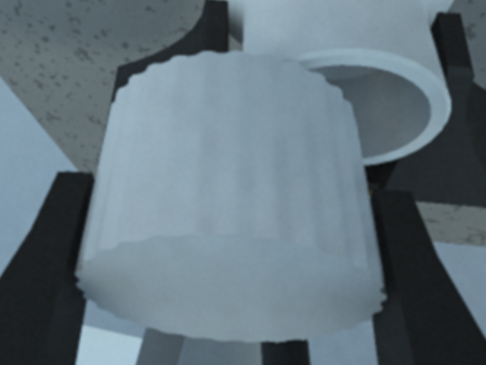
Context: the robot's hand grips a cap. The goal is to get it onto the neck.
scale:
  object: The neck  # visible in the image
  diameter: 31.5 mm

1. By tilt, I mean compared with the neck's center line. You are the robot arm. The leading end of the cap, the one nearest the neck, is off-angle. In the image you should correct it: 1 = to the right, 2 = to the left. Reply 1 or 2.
1

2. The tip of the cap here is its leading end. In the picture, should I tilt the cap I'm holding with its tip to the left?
No

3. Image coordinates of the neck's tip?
(342, 116)

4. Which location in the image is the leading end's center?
(230, 127)

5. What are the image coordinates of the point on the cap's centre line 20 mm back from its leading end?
(228, 269)

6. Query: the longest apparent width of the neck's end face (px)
202 px

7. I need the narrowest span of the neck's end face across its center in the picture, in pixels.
111 px

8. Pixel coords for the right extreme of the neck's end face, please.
(445, 119)

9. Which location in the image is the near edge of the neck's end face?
(348, 54)

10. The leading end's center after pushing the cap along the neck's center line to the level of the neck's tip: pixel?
(231, 114)

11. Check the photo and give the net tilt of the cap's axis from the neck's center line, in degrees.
2°
